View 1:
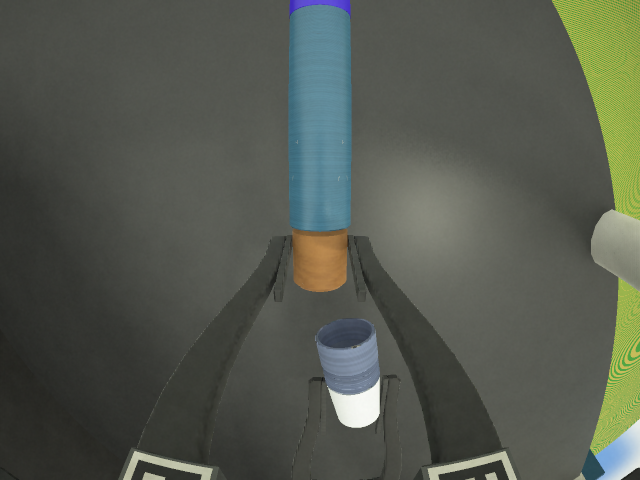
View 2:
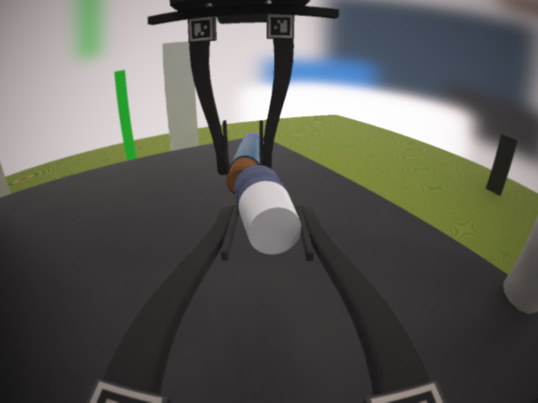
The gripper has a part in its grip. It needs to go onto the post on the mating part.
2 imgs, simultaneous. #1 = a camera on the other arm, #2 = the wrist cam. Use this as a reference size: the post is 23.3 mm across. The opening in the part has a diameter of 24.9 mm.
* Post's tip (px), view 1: (320, 283)
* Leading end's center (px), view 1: (345, 332)
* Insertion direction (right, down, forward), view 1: [0.00, -0.97, -0.25]
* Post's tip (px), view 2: (242, 182)
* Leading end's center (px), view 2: (257, 187)
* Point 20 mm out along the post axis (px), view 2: (239, 193)
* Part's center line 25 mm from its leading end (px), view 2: (264, 204)
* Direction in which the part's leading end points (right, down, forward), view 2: [-0.18, -0.40, 0.90]
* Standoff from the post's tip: 22.4 mm
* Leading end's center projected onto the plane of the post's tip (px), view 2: (258, 175)
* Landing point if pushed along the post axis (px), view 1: (346, 287)
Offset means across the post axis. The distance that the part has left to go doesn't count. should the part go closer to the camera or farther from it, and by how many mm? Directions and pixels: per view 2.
farther from the camera, 7.6 mm
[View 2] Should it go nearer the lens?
No
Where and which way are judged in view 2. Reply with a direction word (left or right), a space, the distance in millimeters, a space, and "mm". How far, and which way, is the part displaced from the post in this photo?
right 10.1 mm
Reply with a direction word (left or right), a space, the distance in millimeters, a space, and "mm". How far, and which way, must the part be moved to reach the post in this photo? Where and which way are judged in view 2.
left 10.1 mm
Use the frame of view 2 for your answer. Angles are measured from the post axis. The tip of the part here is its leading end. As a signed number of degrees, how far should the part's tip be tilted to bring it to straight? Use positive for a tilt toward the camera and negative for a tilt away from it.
+3°
